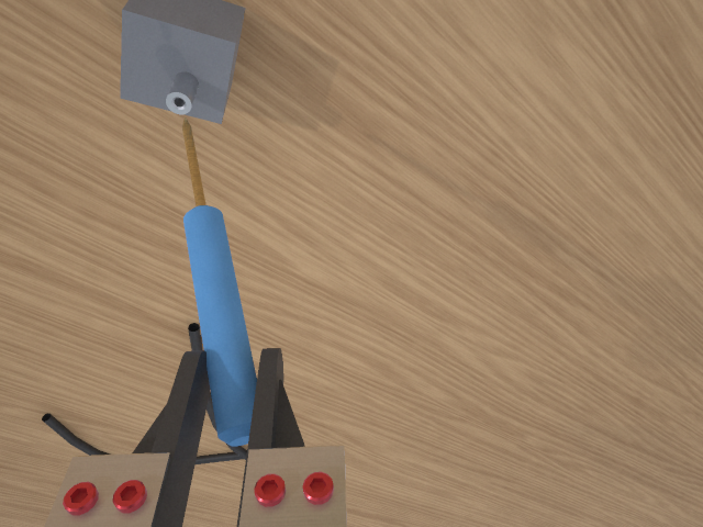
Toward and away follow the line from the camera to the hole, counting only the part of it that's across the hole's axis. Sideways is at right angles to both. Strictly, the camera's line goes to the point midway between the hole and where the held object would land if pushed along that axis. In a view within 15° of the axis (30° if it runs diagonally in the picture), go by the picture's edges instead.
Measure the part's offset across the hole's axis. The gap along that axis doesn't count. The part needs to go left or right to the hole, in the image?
Left
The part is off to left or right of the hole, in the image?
Right
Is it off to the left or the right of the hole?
right
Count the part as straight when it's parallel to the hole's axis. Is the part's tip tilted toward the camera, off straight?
Yes.
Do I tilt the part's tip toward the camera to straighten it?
No.
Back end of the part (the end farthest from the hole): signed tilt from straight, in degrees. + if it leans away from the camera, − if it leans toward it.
4°
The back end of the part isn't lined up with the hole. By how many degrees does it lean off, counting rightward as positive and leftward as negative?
+19°
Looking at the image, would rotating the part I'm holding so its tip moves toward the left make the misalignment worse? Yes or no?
Yes
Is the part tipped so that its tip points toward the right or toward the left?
Its tip points toward the left.
